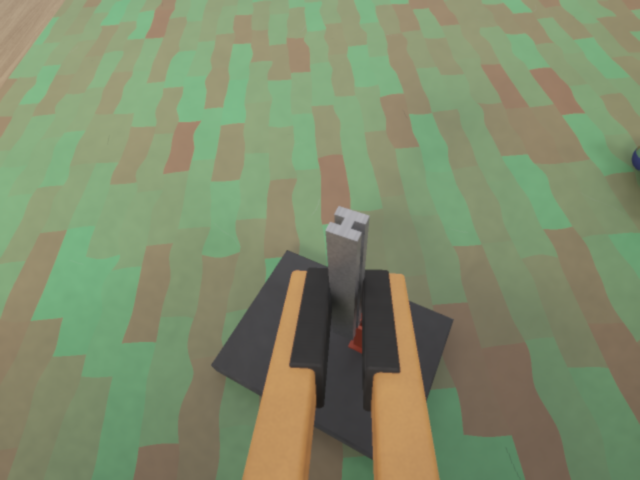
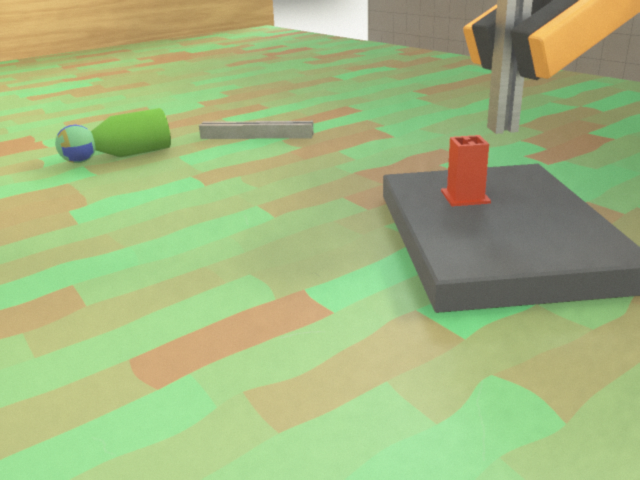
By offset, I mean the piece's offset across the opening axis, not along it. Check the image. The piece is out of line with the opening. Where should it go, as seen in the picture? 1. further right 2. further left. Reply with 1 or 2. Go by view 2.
2
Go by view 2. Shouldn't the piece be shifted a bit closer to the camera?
No
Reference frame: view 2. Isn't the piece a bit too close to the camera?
Yes
